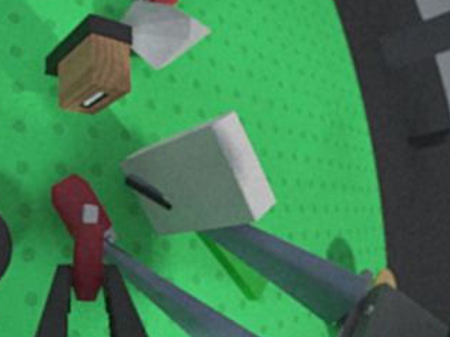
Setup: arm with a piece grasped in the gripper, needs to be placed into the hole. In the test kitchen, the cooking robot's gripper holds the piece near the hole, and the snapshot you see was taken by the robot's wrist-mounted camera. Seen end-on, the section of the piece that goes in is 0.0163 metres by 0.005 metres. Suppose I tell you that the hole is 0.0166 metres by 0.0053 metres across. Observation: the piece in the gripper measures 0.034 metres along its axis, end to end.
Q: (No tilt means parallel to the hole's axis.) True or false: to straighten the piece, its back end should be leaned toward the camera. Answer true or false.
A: true
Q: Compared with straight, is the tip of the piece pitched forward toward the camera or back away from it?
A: The tip is pitched forward toward the camera.
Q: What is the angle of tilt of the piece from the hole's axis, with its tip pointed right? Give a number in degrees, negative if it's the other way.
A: 3
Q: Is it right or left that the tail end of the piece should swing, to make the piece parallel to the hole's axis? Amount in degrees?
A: right, 3 degrees
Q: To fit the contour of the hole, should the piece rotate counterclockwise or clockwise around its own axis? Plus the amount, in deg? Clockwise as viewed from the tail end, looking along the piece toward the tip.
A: clockwise, 28 degrees
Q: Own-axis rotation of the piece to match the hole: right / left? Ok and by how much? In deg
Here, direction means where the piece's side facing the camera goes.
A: right, 28 degrees
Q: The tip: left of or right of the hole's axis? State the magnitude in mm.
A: left, 1.8 mm
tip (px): (89, 207)
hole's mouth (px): (93, 100)
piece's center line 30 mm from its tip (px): (86, 289)
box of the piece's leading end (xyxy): [82, 205, 97, 209]
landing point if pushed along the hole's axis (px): (88, 96)
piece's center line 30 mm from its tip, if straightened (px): (90, 290)
